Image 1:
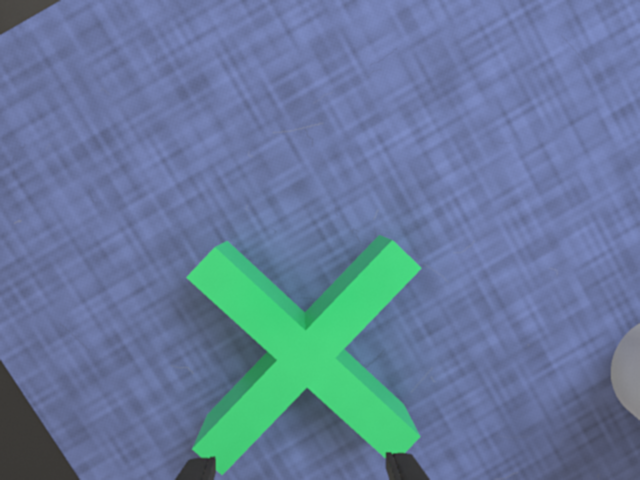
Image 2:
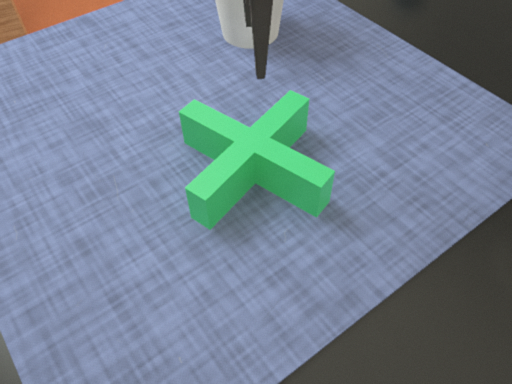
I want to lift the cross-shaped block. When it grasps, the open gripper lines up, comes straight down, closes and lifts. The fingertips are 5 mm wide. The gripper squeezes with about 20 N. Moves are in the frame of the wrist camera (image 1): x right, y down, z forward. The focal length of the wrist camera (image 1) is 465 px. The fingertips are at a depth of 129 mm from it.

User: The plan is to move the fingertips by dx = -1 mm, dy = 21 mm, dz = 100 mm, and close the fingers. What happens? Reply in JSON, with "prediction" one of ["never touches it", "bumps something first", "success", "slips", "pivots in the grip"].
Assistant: {"prediction": "bumps something first"}

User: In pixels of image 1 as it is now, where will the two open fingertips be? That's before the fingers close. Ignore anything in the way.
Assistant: (258, 408) and (354, 406)

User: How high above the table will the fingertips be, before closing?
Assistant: 15 mm
